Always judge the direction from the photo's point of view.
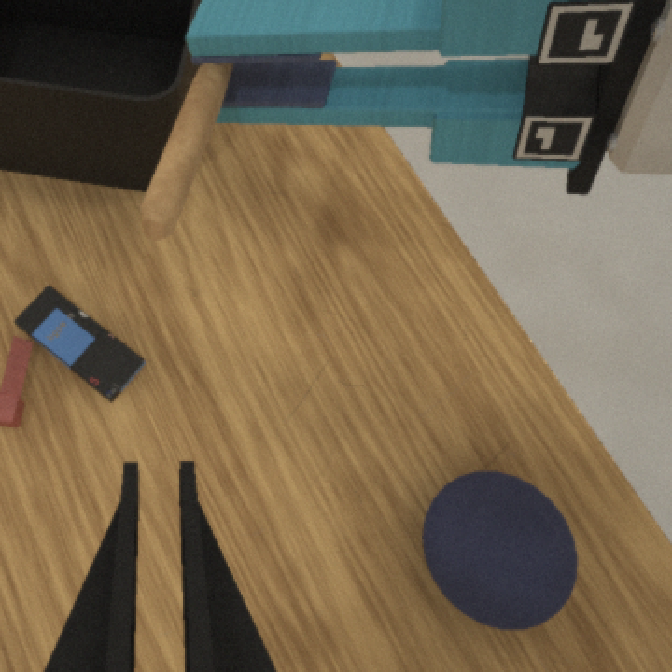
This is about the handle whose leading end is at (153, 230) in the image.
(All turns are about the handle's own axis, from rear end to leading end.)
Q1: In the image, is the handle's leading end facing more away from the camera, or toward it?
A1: Toward
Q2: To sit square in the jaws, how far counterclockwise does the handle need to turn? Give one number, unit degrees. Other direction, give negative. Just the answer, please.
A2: 18
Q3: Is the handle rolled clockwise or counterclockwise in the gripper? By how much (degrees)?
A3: Clockwise, 18°
